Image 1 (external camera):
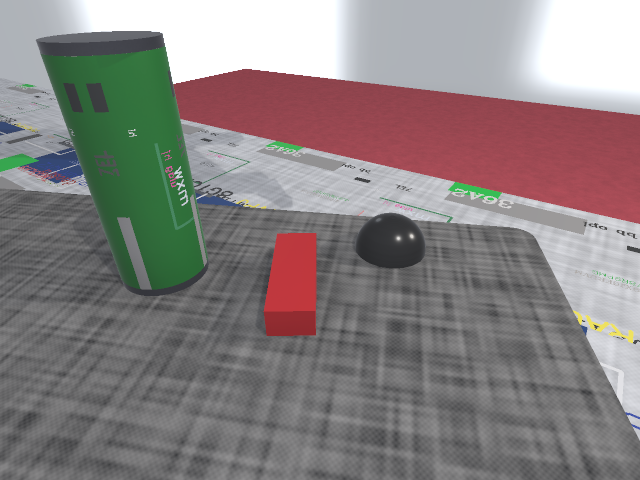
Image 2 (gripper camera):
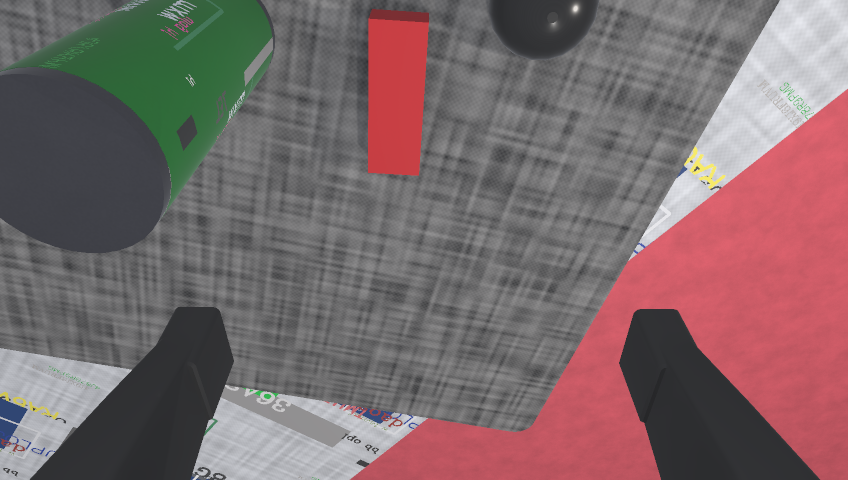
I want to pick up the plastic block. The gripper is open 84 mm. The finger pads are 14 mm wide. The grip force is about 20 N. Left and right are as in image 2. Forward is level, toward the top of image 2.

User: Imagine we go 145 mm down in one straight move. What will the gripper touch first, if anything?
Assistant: Nothing
